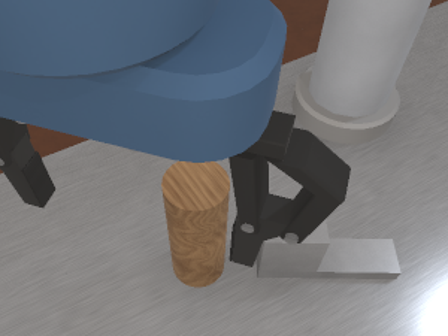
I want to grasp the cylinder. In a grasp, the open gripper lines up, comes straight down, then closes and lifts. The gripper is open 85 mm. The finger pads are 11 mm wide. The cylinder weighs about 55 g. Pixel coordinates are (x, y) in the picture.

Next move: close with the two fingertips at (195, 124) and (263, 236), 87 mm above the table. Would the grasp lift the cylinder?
No
